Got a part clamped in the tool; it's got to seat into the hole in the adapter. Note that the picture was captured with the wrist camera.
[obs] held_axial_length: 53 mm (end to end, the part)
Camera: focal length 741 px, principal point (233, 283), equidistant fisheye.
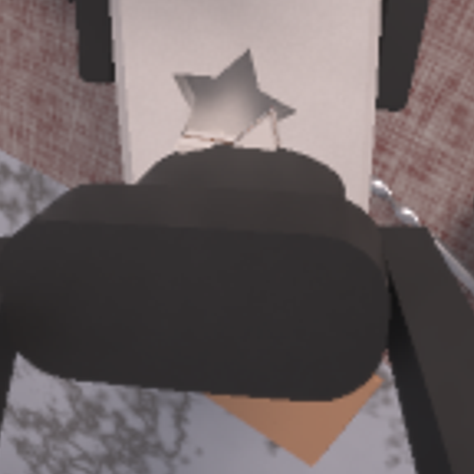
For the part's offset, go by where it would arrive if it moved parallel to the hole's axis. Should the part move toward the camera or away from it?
toward

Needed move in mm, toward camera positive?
5 mm

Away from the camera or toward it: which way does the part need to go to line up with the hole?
toward

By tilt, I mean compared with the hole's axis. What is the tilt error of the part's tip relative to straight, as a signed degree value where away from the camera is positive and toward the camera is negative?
+8°

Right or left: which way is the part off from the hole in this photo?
It's off to the right.

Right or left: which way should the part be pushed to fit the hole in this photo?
It should be pushed to the left.

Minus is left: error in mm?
5 mm

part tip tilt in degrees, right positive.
6

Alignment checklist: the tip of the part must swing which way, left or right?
left
